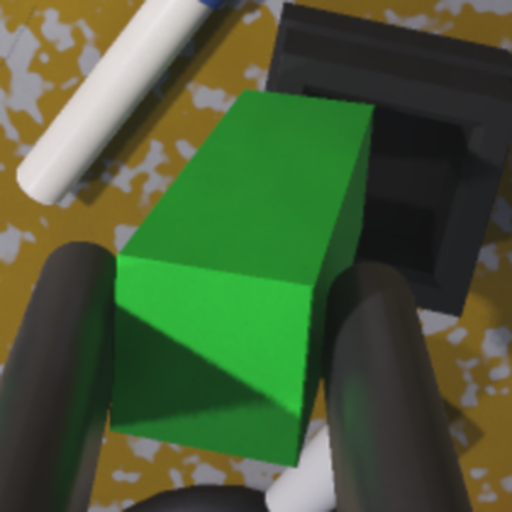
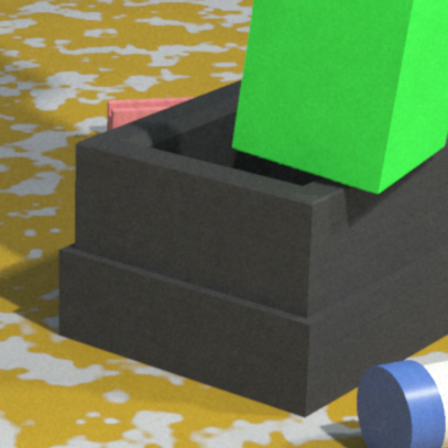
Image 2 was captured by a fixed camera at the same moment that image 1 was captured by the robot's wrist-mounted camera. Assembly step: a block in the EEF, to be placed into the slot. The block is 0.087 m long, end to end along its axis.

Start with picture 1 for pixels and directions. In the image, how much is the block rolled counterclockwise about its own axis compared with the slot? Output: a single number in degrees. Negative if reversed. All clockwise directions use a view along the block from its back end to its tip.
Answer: 8
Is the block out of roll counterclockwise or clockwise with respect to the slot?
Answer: counterclockwise
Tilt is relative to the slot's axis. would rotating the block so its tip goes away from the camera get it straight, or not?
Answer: no
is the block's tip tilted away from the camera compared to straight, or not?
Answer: yes
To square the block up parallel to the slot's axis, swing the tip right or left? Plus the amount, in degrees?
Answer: 7° left
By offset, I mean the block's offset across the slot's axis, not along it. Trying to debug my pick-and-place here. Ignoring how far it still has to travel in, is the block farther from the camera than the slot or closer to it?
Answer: Closer
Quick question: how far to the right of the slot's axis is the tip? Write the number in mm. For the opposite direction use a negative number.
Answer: -14.7
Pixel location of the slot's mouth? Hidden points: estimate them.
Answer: (373, 188)
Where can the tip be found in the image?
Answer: (303, 158)
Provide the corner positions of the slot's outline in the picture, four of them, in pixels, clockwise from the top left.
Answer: (311, 95), (474, 131), (434, 278), (277, 242)
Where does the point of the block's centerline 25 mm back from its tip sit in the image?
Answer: (283, 200)
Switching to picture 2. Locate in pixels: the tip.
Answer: (339, 148)
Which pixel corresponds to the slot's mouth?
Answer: (273, 135)
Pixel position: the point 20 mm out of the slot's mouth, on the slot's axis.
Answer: (278, 25)
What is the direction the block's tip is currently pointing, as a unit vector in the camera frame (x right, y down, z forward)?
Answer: [-0.06, 0.88, 0.47]
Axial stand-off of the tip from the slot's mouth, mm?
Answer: 2.0 mm
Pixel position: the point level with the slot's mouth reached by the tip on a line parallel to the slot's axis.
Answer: (338, 159)
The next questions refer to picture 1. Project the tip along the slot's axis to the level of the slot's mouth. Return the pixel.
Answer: (303, 154)
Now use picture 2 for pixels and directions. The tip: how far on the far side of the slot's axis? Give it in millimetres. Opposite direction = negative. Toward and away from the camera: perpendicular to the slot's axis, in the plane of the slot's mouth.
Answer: -11.8
